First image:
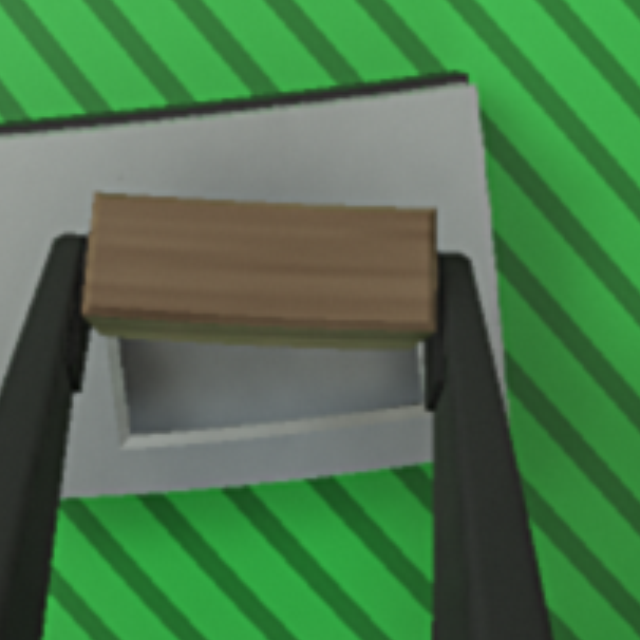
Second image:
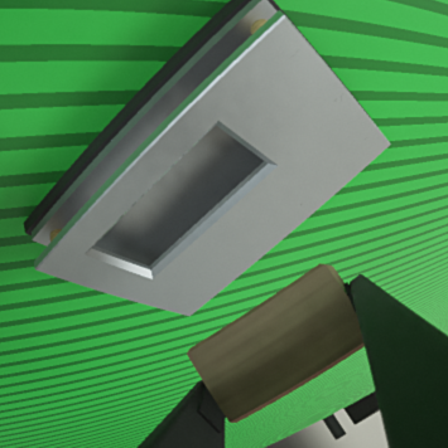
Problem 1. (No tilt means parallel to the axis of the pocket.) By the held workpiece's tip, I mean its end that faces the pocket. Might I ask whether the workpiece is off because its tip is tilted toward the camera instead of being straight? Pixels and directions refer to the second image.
Yes
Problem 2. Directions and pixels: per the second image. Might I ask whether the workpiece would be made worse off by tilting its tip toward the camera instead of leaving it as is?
Yes
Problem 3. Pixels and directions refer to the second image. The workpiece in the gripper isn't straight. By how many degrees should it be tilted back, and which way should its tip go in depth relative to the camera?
20°, tip away from the camera
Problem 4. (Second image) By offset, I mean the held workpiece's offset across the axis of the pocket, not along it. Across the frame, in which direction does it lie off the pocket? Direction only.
right
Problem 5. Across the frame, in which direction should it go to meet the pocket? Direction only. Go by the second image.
left
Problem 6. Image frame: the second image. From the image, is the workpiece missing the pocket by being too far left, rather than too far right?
No
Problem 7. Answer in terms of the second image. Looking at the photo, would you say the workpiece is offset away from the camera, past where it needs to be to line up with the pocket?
Yes
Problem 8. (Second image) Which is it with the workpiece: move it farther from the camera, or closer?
Move it closer to the camera, 14.8 mm.
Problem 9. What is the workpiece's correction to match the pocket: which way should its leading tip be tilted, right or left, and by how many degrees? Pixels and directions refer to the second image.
Right, 7 degrees
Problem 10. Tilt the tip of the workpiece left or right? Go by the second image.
Right
